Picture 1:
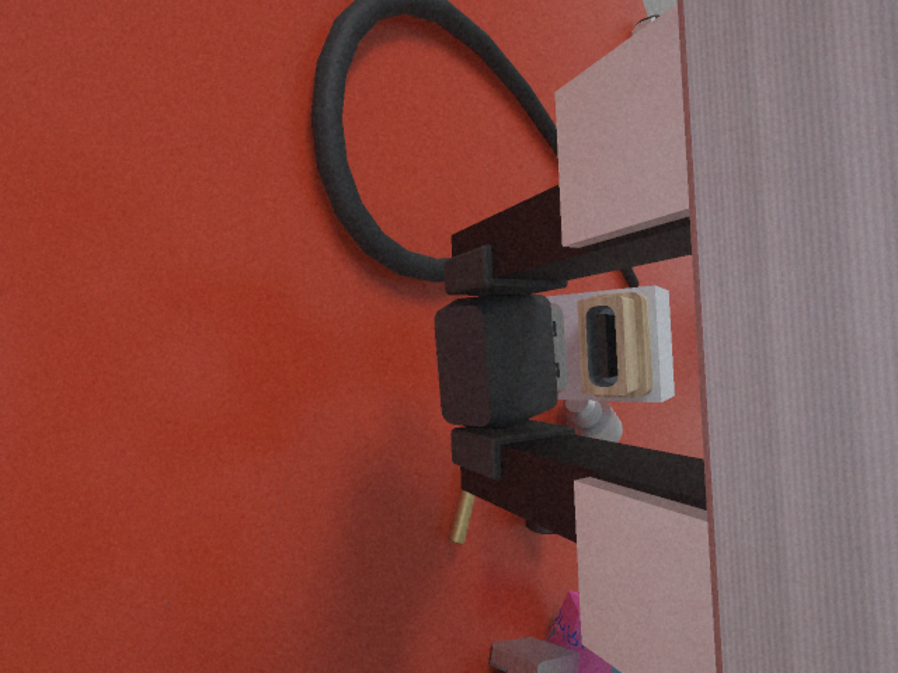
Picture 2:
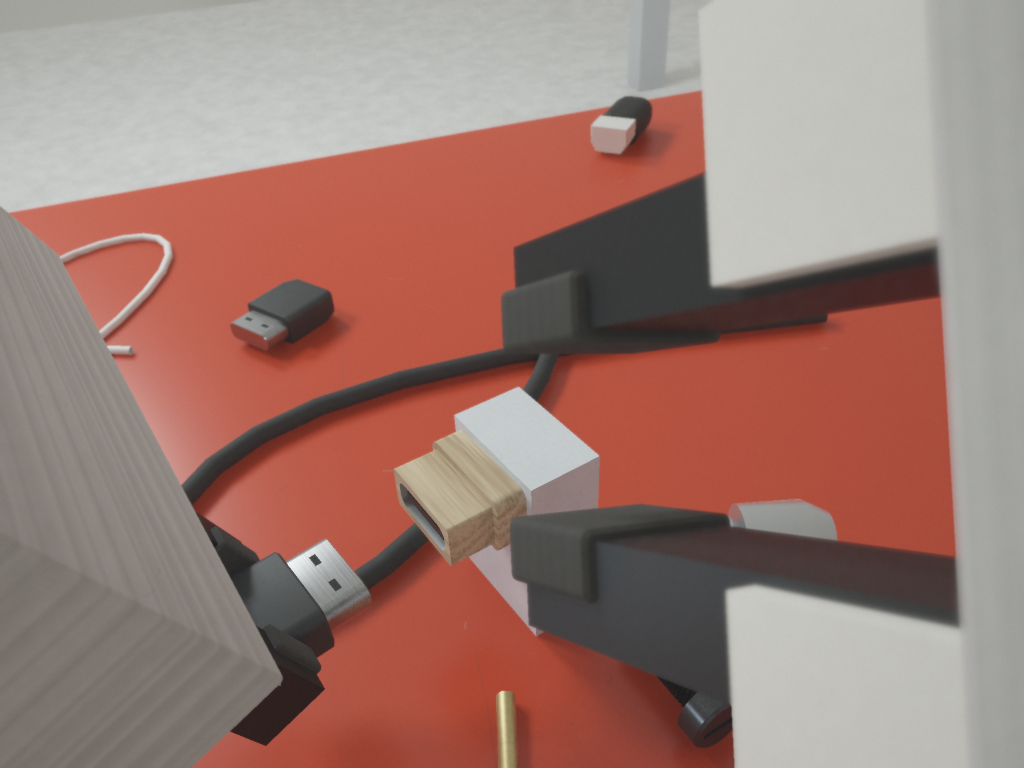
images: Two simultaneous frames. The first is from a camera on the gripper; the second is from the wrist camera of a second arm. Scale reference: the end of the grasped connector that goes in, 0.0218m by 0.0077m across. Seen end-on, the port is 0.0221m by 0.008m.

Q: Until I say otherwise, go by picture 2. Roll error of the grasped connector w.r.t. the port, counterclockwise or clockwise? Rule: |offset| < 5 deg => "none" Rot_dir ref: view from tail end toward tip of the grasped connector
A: none
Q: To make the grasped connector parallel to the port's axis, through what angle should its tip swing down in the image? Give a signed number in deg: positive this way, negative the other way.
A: 5
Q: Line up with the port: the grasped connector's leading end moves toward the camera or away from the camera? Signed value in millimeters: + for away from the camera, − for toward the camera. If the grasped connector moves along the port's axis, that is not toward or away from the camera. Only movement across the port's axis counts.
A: -4.4
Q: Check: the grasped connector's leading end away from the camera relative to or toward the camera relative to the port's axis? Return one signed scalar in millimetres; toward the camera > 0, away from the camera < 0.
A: -4.4
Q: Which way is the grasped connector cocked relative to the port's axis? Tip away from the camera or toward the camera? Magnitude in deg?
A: 0 deg
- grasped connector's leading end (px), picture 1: (551, 347)
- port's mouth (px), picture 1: (601, 346)
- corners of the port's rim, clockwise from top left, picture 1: (585, 306), (614, 304), (618, 387), (589, 386)
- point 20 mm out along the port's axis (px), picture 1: (574, 347)
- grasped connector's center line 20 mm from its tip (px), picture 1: (508, 356)
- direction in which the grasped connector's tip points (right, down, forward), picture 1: [0.61, -0.07, 0.79]
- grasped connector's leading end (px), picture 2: (348, 570)
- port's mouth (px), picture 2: (421, 516)
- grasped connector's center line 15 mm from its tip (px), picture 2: (291, 605)
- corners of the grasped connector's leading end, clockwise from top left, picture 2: (323, 533), (368, 588), (375, 609), (330, 554)
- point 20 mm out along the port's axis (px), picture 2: (346, 553)
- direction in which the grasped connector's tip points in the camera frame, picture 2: [0.78, -0.44, 0.44]
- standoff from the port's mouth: 20.4 mm
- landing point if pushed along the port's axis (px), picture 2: (423, 532)
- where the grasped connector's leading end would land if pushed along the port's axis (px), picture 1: (580, 346)
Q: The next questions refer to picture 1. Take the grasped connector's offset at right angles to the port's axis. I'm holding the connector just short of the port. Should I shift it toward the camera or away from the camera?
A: I should shift it toward the camera.
